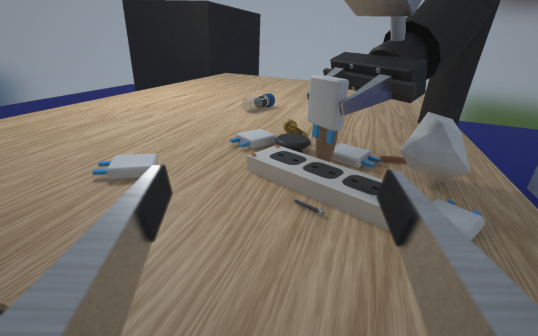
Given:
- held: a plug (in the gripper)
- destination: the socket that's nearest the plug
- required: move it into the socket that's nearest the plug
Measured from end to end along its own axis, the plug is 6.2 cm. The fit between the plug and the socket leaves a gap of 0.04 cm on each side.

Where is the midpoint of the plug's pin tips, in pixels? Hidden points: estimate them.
(322, 140)

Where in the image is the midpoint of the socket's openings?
(323, 169)

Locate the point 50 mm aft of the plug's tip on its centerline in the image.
(327, 90)

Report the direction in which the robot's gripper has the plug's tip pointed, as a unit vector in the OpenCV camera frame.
[-0.03, 0.91, 0.42]

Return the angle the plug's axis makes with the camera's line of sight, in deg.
72°

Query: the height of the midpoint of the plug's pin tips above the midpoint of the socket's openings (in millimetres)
34.6 mm

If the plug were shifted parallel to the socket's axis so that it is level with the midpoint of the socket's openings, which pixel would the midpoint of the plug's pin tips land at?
(318, 170)

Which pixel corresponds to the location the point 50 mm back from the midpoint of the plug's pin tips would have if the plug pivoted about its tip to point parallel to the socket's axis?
(328, 90)

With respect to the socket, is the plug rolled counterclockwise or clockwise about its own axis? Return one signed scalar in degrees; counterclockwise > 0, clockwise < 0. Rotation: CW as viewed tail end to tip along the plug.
-17

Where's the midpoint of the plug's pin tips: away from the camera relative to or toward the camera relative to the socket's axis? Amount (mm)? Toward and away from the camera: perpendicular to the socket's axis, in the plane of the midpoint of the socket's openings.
Hard to tell from this view: probably between 9.0 mm toward and 3.0 mm away. A closer look or another angle would help.

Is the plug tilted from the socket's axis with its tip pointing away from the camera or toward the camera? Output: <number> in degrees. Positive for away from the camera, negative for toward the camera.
0
